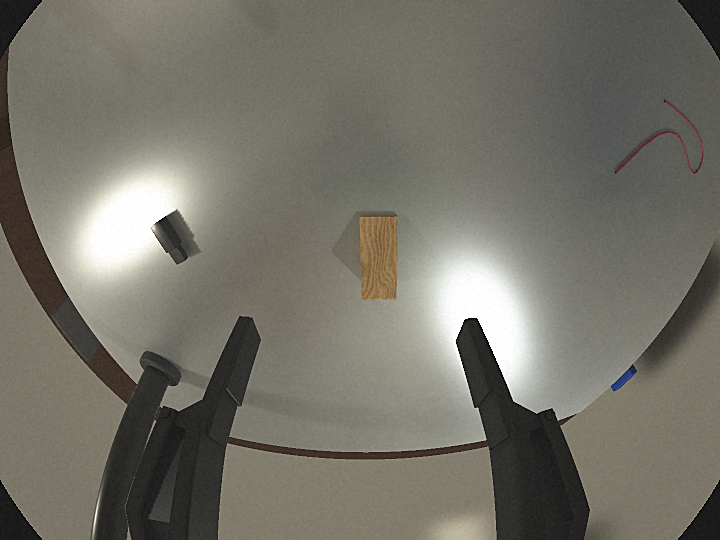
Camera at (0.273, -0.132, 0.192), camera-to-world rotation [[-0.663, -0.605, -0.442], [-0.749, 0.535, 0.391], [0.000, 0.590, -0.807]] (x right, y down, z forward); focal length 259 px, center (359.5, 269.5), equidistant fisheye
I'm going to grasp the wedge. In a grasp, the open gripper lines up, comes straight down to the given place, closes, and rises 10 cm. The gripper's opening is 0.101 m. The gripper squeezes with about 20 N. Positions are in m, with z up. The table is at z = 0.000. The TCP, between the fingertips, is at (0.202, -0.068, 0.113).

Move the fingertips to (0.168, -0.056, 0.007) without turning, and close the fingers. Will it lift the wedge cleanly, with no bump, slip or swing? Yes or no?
Yes
